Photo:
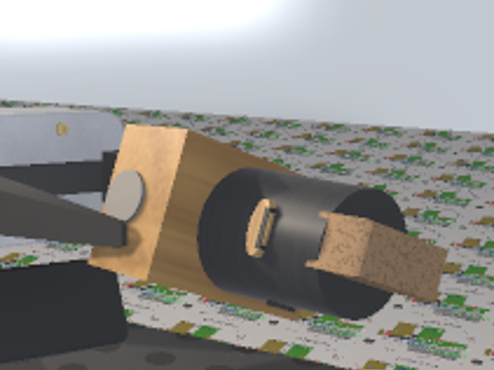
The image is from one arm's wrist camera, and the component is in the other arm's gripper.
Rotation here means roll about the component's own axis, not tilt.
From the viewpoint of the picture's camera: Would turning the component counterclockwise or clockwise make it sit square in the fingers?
Counterclockwise
